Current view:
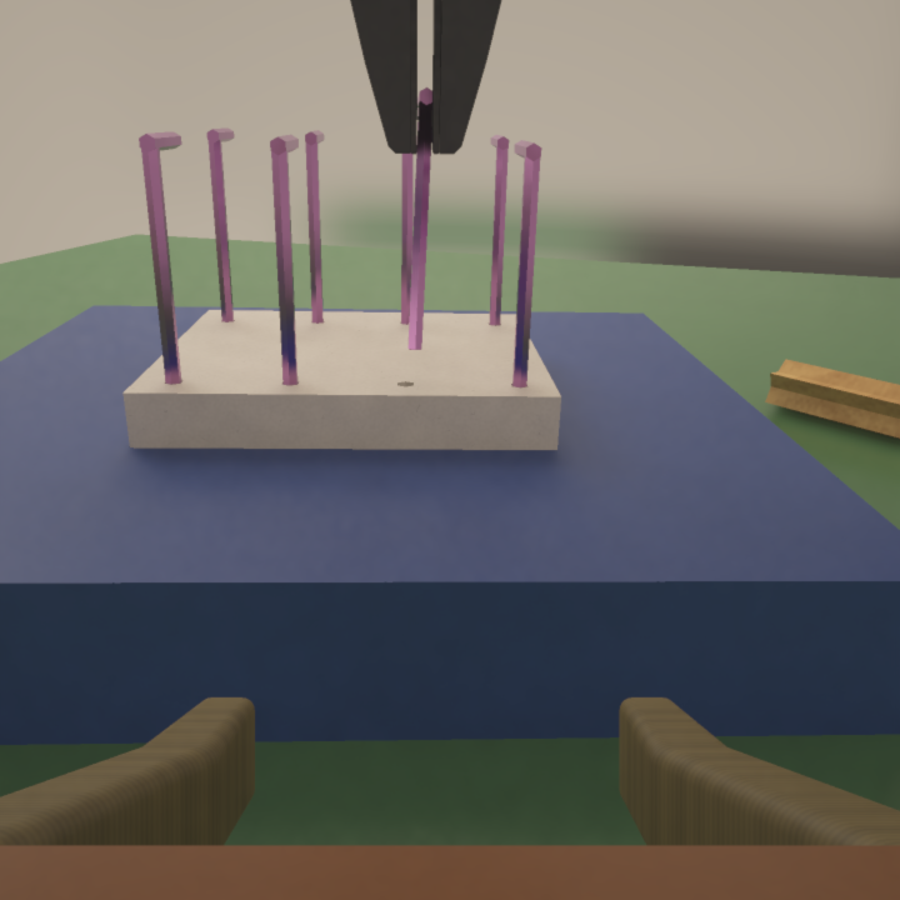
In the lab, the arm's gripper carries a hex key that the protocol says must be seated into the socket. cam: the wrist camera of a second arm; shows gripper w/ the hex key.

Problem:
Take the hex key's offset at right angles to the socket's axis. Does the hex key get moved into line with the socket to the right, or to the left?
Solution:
left
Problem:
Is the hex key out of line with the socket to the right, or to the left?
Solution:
right
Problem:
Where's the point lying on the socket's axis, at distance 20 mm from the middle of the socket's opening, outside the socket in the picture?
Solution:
(406, 294)
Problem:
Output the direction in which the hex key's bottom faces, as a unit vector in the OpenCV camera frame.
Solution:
[-0.05, 0.98, 0.19]
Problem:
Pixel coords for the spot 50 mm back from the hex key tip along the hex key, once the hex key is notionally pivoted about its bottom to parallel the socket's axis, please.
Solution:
(416, 112)
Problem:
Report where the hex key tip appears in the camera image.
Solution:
(414, 349)
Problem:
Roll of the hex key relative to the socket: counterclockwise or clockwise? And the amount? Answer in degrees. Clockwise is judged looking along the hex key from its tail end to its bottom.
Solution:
Can't tell exactly from this view: probably between 31.0 degrees clockwise and 7.0 degrees counterclockwise. A closer look or another angle would help.
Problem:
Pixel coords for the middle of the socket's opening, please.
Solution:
(405, 384)
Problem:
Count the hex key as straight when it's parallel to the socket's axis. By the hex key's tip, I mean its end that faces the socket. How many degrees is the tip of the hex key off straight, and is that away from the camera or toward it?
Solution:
10.2°, toward the camera
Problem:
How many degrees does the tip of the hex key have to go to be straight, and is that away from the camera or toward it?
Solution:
10.2°, away from the camera
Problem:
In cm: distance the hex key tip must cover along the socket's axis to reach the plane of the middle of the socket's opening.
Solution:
0.7 cm
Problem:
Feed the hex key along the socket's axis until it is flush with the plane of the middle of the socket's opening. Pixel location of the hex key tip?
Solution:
(414, 377)
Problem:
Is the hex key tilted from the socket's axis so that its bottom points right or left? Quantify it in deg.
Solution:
Left, 2.1 degrees
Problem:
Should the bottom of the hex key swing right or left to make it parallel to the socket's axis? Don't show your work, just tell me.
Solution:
Right
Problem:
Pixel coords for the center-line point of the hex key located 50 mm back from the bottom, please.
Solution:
(425, 116)
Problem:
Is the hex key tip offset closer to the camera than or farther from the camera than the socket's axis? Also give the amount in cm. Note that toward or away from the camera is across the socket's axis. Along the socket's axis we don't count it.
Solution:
Farther, 0.5 cm
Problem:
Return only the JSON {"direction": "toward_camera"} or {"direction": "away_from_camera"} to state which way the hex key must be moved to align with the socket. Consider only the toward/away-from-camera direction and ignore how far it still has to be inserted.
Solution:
{"direction": "toward_camera"}
